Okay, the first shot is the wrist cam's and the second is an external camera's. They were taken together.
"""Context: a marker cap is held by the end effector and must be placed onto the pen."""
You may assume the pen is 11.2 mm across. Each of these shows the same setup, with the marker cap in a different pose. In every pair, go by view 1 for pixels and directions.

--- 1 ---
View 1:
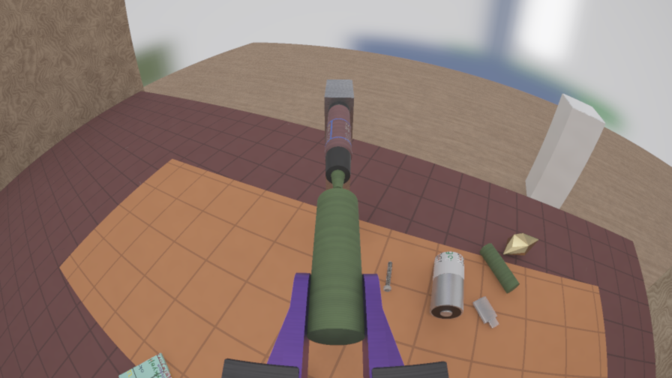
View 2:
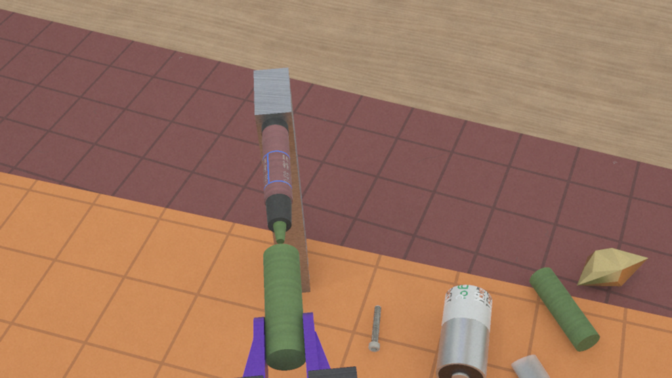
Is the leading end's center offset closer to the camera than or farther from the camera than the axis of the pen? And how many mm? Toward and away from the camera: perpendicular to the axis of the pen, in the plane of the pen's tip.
0.0 mm
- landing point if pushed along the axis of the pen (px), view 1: (337, 189)

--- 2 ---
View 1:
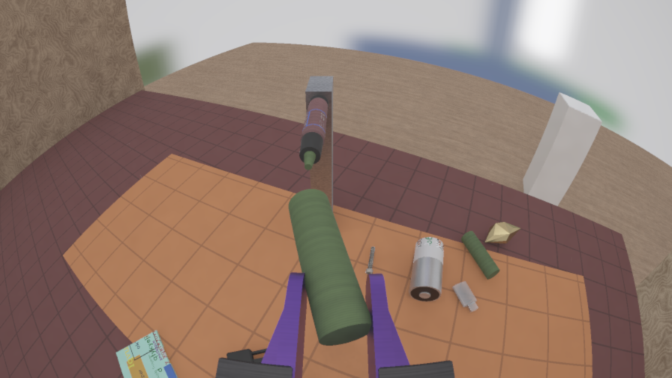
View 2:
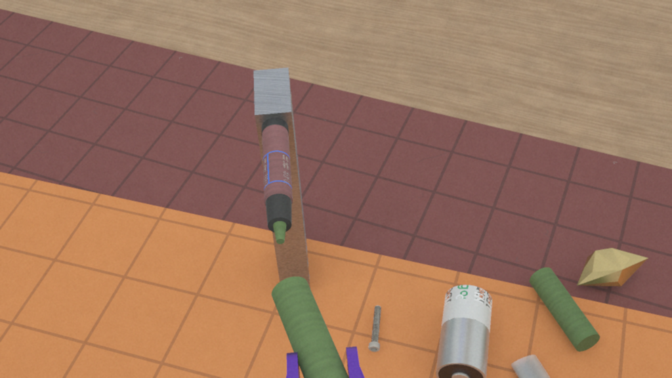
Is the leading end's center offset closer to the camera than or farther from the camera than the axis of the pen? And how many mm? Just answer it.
closer, 4.3 mm
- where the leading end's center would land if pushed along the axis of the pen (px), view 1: (314, 160)
